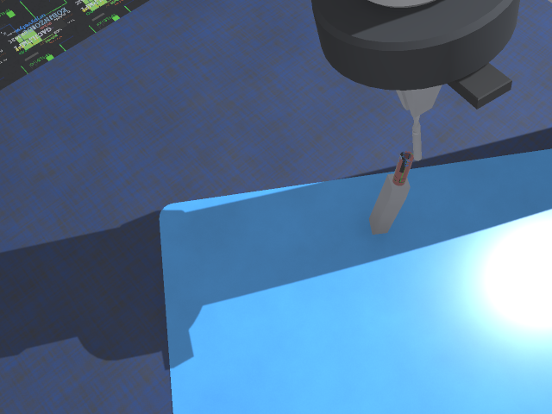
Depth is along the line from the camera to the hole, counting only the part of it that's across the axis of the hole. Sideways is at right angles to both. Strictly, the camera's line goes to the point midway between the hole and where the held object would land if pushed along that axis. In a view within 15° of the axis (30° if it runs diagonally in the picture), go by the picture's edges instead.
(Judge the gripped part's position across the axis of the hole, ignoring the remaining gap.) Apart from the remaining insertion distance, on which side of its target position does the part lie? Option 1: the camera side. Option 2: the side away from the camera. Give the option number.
1
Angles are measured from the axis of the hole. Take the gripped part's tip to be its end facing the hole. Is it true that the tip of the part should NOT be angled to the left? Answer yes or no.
no
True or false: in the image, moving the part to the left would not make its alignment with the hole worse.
True
